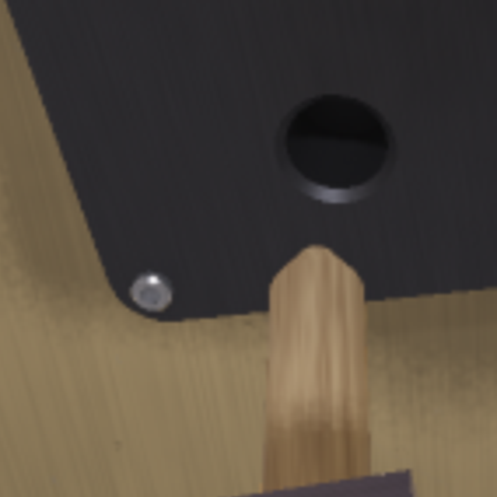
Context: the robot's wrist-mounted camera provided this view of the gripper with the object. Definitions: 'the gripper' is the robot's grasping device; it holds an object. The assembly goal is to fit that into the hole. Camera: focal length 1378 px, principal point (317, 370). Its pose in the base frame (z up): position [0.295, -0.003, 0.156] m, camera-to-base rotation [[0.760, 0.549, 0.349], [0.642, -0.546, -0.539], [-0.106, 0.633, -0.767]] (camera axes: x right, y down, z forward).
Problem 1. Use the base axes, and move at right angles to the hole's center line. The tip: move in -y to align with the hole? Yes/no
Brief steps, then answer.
Move right ≈ -0.2 mm, along [0.85, 0.52, 0.00]
Move away from the camera ≈ -3.9 mm, along [0.52, -0.85, 0.00]
y: -0.2 × 0.52 + -3.9 × -0.85 = 3.2 mm
=> No
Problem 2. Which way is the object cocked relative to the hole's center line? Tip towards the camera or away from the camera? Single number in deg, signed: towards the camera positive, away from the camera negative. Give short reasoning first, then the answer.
If it were straight, the object would be seen about 35° from end-on
It's seen about 37° from end-on
Its back end leans 37 - 35 = 2° away from the camera, so its tip points towards the camera
=> 2
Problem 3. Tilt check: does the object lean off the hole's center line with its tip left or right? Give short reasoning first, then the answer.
Tip at (317, 261)
30 mm back along its center line: (316, 460)
If it were straight, that would be at (281, 450)
The difference has a component of 36.4 px right
At about 11.04 px/mm, that's 36.4 / 11.04 = 3.3 mm
Its back end leans asin(3.3 / 30) = 6° that way, so its tip points left
=> Left
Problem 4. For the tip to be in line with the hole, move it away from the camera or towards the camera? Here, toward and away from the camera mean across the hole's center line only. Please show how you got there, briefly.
Tip at (317, 261), hole at (335, 150)
Gap along the axis ≈ 16.7 mm
Pushed straight in, it lands at (332, 179)
Its miss has a component of 29.0 px away from the camera
Scale that way ≈ 7.48 px/mm
Offset = 29.0 / 7.48 = 3.9 mm
=> Towards
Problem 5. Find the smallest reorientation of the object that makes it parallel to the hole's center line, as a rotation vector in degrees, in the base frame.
[2, -6, 0]
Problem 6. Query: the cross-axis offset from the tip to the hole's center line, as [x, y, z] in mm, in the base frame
[-2.2, 3.2, 0.0]
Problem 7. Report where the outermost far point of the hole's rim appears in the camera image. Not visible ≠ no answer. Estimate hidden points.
(327, 193)
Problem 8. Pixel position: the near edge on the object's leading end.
(319, 246)
